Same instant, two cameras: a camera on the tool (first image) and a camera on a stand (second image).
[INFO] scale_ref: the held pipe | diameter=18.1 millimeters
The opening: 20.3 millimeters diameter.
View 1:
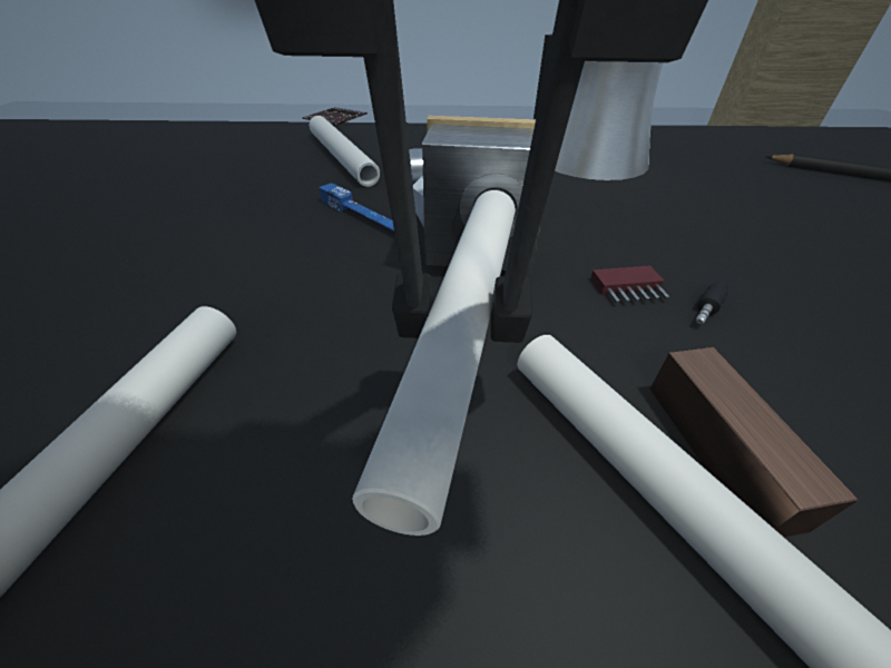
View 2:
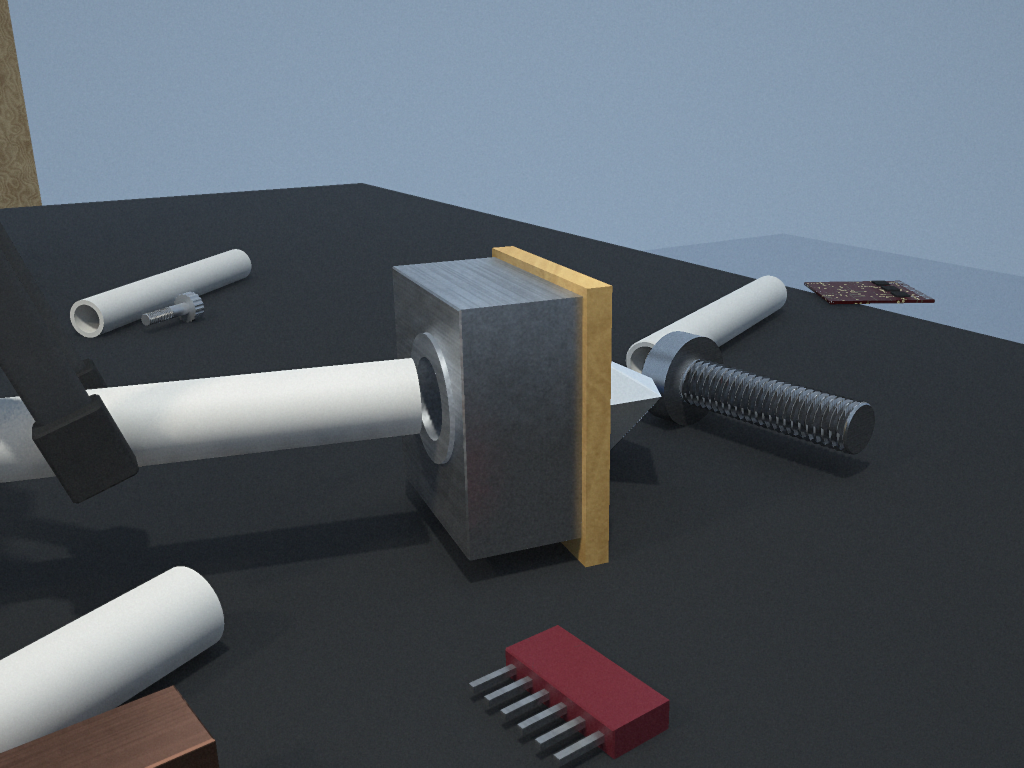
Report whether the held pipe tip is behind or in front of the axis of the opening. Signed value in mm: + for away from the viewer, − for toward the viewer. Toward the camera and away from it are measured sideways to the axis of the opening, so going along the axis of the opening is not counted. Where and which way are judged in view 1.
-1.2

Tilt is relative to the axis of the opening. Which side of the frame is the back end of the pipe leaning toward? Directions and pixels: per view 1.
Left
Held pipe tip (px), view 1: [494, 210]
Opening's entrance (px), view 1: [494, 209]
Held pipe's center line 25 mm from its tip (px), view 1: [485, 237]
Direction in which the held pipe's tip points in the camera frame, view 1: [0.23, -0.66, 0.72]
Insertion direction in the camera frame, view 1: [0.12, -0.67, 0.74]
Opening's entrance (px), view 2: [428, 398]
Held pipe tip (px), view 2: [414, 395]
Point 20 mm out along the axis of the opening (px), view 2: [346, 410]
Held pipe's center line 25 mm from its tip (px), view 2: [307, 407]
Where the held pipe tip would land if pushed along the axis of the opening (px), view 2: [428, 393]
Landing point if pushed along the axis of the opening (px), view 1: [494, 206]
